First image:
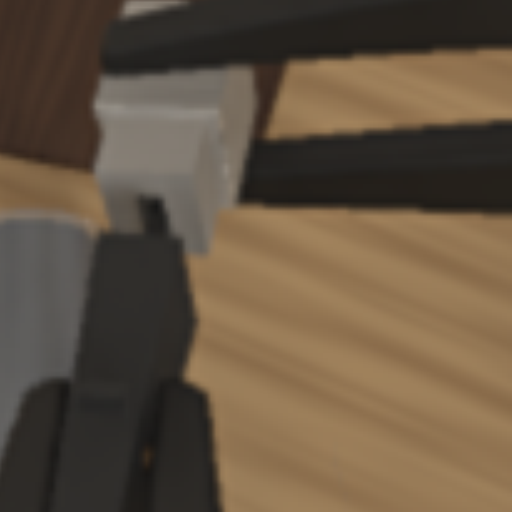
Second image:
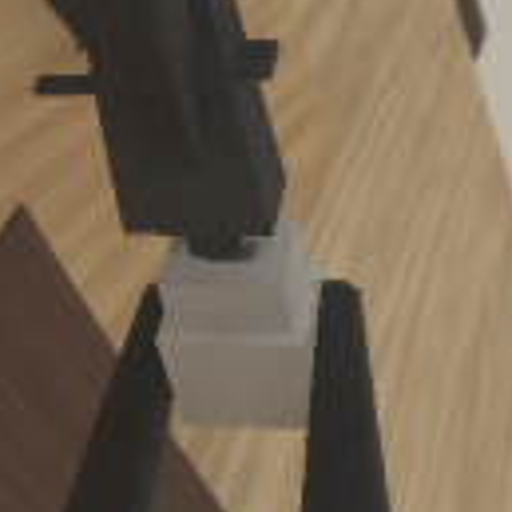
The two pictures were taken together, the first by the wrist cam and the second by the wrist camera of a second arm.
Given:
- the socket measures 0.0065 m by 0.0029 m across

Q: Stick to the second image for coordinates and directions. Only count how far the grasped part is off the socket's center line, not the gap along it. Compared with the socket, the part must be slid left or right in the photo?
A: Right

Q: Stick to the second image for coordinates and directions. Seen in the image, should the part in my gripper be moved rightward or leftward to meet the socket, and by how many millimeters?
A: Rightward, 1.1 mm

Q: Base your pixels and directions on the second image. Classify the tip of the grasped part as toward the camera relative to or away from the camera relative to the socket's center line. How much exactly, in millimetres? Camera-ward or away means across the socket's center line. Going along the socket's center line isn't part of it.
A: Toward, 0.7 mm

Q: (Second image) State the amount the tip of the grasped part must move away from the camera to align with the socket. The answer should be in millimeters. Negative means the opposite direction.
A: 0.7

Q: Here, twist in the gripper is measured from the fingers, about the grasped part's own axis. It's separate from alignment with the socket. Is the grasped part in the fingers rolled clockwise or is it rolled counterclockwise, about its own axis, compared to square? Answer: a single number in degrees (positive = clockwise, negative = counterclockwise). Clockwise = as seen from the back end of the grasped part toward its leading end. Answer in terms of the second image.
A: 2
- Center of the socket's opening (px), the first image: [153, 214]
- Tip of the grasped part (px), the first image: [161, 227]
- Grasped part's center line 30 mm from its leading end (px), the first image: [106, 484]
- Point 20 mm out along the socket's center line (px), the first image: [115, 375]
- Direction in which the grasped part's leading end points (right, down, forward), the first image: [0.08, -0.88, 0.48]
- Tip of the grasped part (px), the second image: [217, 250]
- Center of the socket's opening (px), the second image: [227, 251]
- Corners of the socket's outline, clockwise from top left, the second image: [201, 241], [258, 242], [254, 261], [196, 260]
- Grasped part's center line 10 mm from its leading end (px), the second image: [199, 181]
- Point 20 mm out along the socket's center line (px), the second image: [196, 107]
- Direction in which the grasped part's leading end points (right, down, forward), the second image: [0.00, 0.68, 0.73]
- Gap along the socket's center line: 1.1 mm
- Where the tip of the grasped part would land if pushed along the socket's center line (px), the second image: [219, 257]
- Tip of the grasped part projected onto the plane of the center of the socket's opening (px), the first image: [163, 219]

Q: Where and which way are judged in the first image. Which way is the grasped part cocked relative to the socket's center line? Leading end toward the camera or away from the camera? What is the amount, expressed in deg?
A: Toward, 1 deg

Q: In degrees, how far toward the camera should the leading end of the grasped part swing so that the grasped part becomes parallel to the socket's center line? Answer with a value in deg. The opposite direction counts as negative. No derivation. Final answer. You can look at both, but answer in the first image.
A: -1
